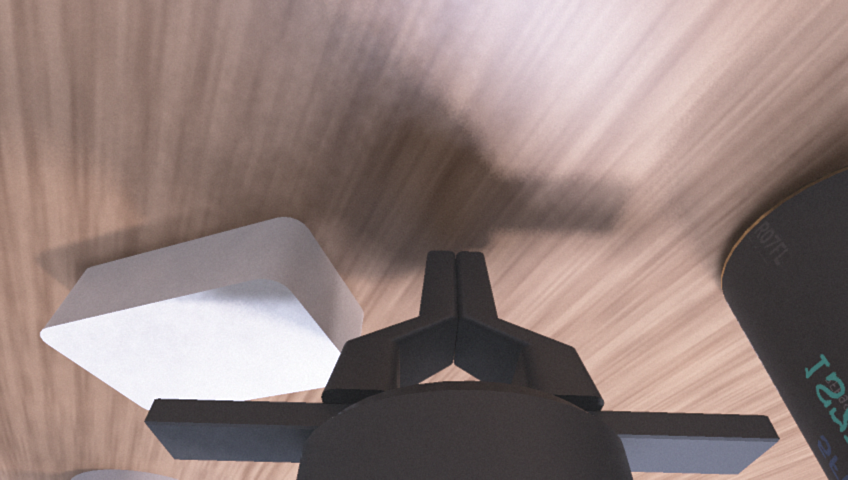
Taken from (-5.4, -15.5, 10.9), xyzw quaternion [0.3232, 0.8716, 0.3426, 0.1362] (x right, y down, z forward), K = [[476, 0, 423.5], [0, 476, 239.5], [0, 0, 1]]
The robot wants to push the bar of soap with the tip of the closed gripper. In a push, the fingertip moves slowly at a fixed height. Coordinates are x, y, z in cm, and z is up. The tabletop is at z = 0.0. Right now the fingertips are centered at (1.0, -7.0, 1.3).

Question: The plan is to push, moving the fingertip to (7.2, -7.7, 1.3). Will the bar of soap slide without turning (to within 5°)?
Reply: No

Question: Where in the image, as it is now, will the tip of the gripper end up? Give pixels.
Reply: (304, 344)

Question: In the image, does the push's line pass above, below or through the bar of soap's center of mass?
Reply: Below it
